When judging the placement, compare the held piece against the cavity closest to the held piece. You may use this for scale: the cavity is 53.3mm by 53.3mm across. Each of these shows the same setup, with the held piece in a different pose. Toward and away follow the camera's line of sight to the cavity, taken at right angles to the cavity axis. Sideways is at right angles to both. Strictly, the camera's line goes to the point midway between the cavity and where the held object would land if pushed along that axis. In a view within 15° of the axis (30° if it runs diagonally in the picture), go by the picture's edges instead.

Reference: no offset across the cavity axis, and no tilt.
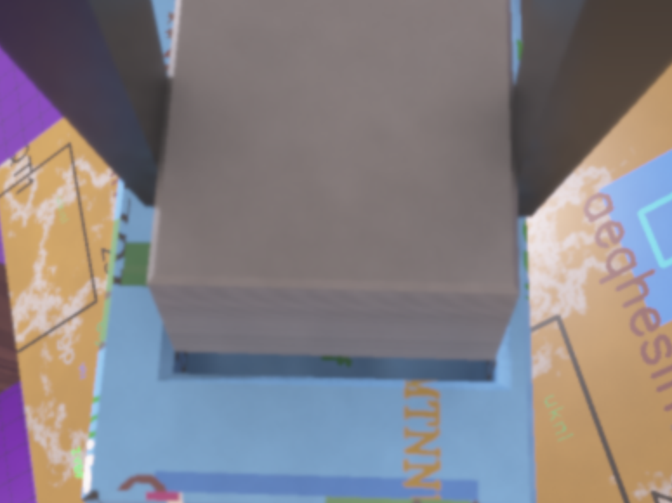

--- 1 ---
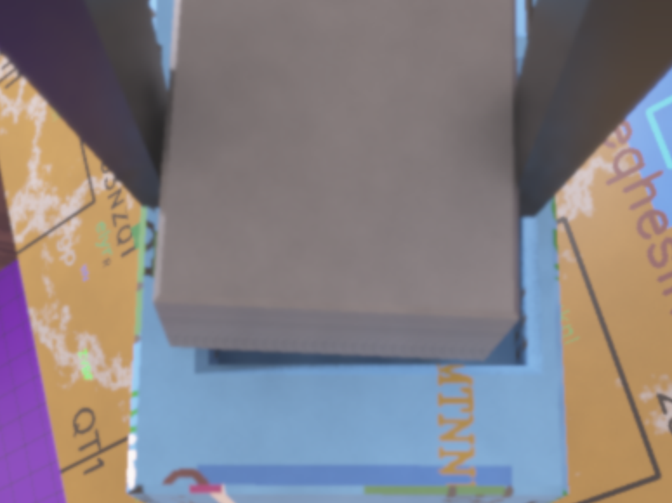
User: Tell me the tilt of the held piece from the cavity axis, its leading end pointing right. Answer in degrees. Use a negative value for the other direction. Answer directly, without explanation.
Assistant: -4

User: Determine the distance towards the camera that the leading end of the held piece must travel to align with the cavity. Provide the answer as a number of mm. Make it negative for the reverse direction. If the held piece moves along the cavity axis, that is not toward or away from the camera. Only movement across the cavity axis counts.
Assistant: -0.8

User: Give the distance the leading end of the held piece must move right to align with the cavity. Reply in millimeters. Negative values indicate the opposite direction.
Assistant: 6.0
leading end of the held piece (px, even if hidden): (333, 207)
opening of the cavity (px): (368, 210)

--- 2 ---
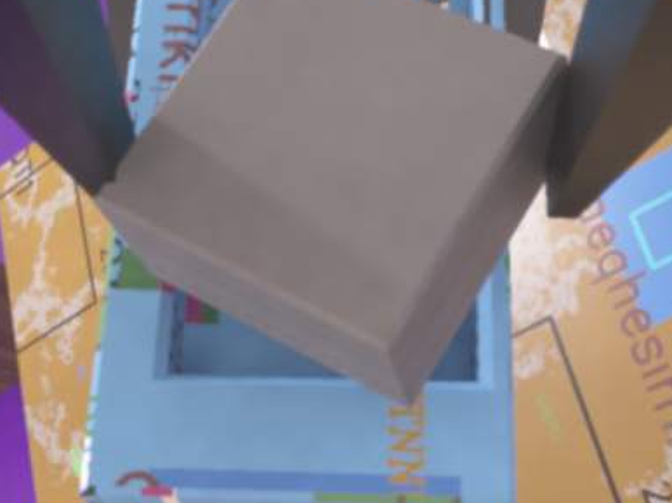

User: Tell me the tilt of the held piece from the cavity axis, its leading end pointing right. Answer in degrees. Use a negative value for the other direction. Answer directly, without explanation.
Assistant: 10

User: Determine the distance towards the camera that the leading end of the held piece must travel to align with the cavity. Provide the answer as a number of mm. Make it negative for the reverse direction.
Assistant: -2.2

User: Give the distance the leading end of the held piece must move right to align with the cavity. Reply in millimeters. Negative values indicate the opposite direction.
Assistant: -4.7
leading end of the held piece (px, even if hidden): (355, 215)
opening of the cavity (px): (328, 232)

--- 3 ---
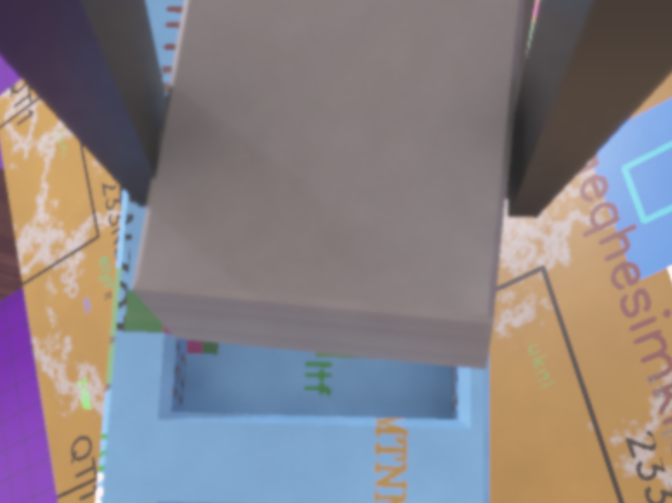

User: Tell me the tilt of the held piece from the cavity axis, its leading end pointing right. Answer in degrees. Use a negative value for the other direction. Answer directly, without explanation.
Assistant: 5

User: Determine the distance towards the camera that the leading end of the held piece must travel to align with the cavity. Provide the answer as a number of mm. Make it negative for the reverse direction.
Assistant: 2.8

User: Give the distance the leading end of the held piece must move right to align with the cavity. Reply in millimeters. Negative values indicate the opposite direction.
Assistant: -5.5
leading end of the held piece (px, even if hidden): (348, 209)
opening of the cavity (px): (319, 276)

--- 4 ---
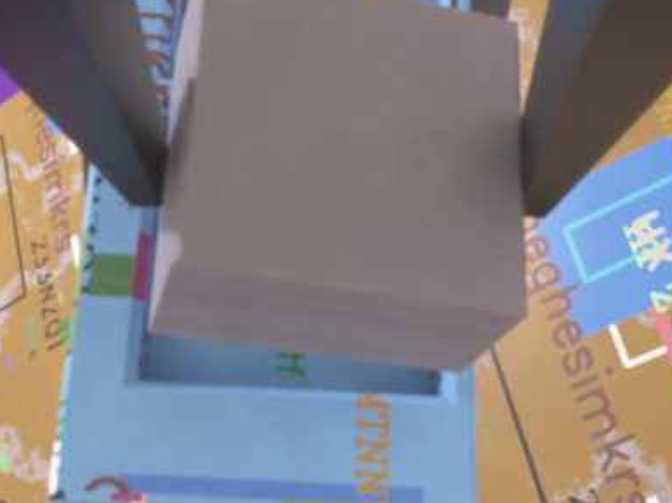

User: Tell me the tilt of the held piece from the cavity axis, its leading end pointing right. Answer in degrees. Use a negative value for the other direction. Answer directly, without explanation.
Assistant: -11

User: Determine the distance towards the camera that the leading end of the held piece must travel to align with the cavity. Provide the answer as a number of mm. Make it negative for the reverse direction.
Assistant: -1.6

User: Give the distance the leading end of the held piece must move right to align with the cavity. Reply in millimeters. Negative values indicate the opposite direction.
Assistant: -2.2
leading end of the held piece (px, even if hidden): (314, 214)
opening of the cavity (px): (298, 246)

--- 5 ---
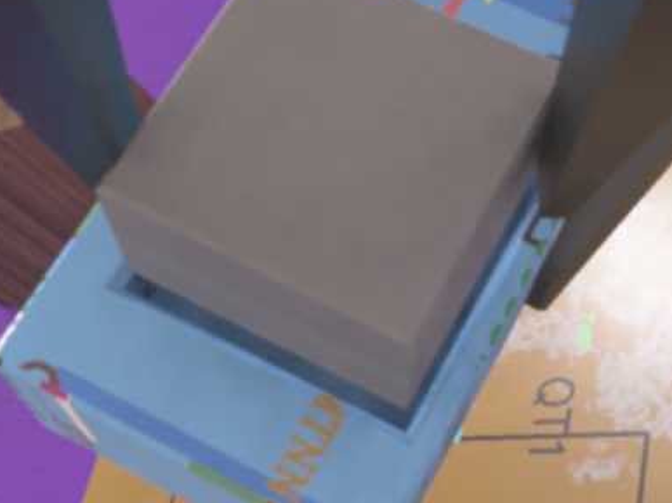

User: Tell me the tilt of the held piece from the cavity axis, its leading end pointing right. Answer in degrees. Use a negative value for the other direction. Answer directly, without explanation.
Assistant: 0

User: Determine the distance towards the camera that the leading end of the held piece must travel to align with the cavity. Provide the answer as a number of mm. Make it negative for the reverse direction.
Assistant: 0.3

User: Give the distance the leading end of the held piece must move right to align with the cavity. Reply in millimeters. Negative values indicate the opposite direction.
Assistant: -0.2
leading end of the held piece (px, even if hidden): (339, 216)
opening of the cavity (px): (338, 225)

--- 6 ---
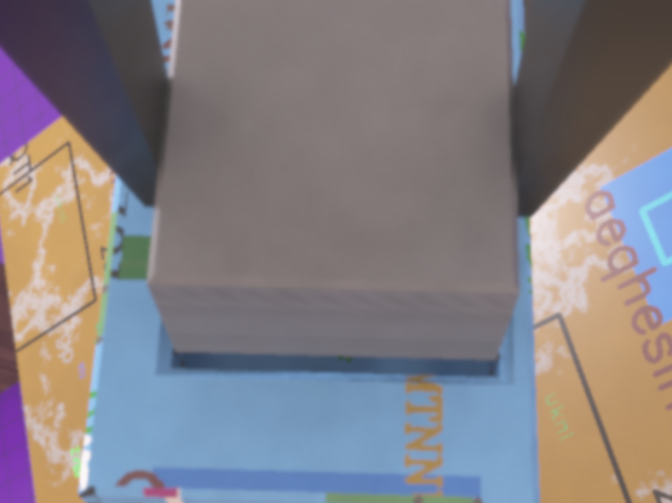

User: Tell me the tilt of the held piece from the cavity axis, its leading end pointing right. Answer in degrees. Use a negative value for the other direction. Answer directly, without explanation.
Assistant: 0

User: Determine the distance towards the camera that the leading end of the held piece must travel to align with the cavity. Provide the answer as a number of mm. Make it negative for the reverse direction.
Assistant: 0.0

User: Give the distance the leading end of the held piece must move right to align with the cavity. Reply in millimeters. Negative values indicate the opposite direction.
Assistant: 0.0
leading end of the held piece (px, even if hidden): (340, 216)
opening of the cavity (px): (340, 220)

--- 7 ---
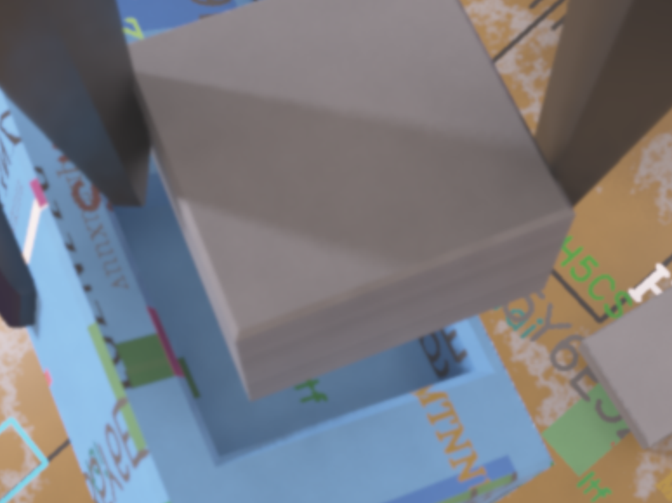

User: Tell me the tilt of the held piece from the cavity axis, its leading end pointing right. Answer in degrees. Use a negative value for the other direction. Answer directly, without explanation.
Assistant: 15

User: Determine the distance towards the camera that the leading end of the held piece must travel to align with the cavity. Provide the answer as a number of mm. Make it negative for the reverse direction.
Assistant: 3.1

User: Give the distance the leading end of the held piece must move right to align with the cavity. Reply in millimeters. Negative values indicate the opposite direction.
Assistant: -0.4
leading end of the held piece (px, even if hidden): (340, 215)
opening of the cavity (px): (298, 274)
